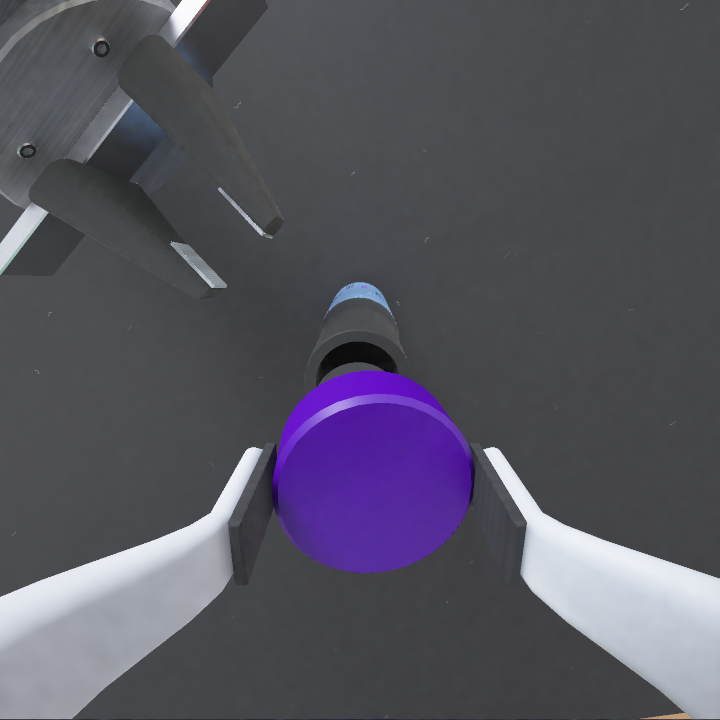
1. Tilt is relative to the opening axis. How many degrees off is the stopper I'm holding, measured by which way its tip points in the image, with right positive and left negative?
-5°
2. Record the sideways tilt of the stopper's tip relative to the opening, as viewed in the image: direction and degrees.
Left, 5°
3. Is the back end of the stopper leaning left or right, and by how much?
Right, 5°
